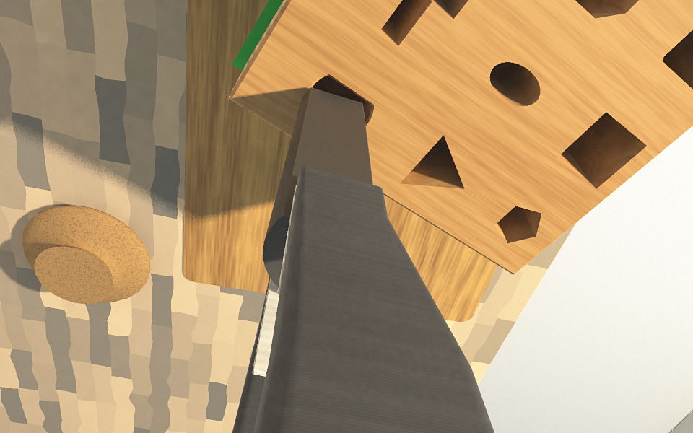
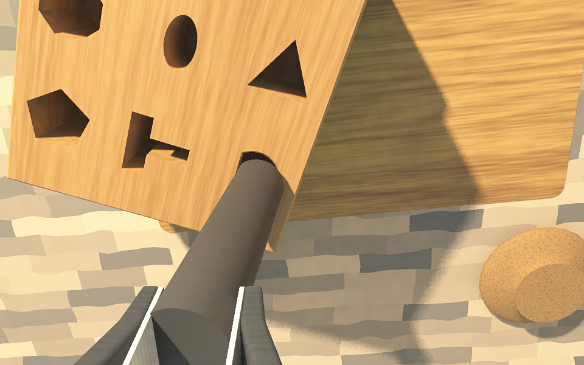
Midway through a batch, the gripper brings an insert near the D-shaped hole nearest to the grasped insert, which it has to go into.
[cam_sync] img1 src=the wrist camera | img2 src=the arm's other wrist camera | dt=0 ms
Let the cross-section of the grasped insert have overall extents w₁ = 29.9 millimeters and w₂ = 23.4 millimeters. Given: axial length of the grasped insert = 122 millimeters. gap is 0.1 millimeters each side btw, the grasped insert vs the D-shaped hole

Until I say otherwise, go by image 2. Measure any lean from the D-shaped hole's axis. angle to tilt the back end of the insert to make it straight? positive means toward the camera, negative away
+2°
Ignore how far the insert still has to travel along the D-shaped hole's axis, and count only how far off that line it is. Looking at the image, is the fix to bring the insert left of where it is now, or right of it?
The fix is to bring it left.
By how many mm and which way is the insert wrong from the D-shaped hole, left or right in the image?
4 mm right
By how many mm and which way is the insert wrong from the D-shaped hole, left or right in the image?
4 mm right
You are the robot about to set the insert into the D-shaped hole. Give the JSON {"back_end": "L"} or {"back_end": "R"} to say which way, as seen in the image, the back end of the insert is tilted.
{"back_end": "L"}
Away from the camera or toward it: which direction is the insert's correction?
Toward the camera.
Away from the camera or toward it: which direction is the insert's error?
Away from the camera.
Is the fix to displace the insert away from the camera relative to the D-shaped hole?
No
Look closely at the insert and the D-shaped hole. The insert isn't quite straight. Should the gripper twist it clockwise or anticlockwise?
clockwise
